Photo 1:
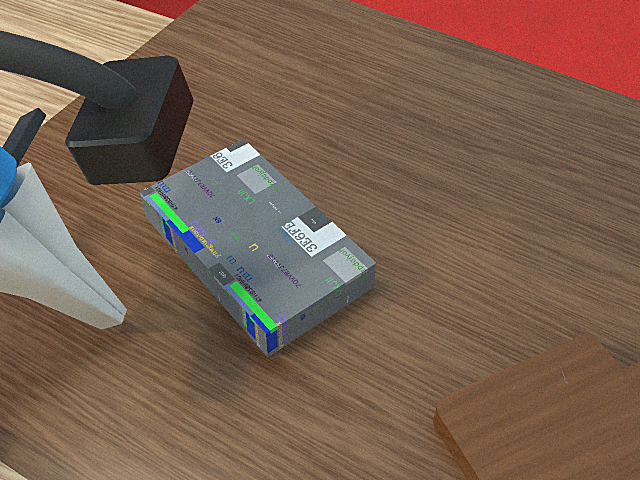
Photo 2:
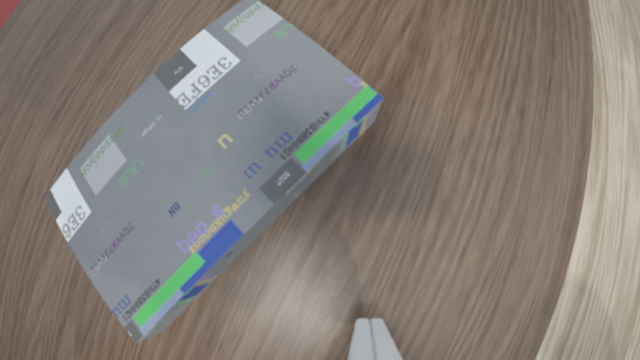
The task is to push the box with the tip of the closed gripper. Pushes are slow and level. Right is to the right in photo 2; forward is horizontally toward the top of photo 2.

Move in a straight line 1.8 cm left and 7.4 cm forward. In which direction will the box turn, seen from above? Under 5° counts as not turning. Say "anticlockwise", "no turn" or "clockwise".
anticlockwise
